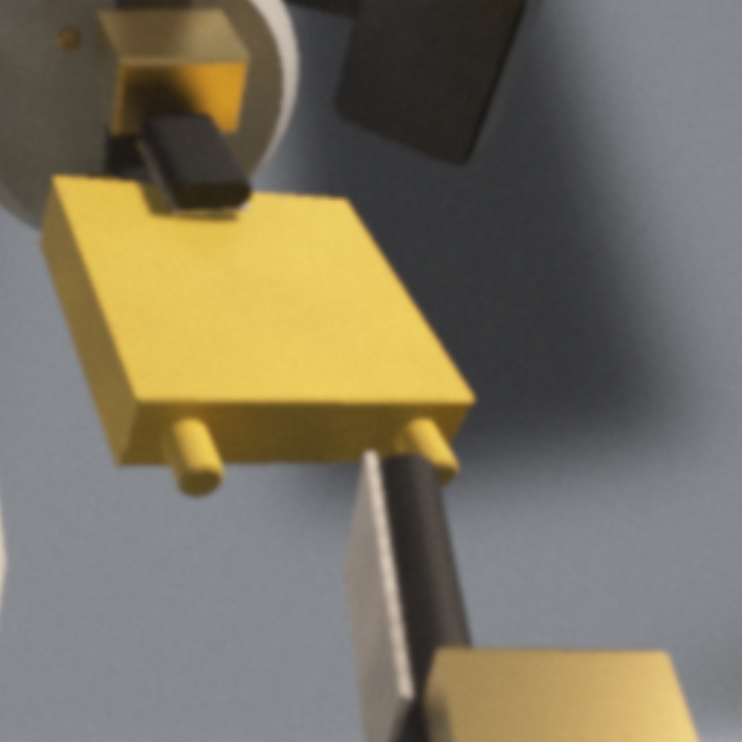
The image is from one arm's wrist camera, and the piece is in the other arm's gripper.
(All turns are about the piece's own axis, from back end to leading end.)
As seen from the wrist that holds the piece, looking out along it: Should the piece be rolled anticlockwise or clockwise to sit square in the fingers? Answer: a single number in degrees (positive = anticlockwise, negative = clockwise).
-8.1
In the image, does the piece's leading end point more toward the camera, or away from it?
Toward
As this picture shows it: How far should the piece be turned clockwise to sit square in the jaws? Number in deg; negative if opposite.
-8.1
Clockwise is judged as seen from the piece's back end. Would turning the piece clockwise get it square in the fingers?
Yes
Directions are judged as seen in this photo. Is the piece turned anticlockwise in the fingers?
No
